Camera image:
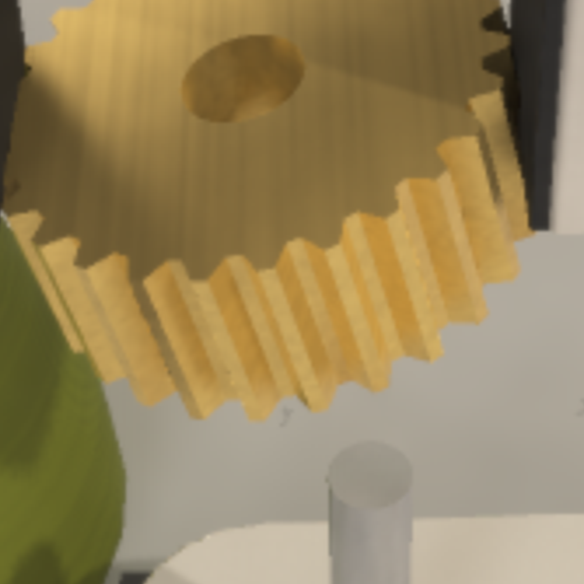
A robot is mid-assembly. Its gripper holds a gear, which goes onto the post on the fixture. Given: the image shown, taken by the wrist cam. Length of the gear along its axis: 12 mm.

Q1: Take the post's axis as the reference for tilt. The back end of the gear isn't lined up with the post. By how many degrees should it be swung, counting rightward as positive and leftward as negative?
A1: +13°

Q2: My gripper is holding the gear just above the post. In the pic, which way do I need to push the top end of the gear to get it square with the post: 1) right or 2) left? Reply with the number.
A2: 1

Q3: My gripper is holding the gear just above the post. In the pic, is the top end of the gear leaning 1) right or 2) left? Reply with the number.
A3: 2

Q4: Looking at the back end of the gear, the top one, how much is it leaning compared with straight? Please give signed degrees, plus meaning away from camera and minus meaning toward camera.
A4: -2°

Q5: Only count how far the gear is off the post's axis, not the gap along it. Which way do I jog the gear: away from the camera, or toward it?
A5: away

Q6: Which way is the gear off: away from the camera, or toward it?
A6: toward

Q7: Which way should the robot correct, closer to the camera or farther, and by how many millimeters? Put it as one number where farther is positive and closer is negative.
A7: +0.9 mm

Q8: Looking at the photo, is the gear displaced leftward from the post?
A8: Yes

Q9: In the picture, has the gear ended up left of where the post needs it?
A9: Yes

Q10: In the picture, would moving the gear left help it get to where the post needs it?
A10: No
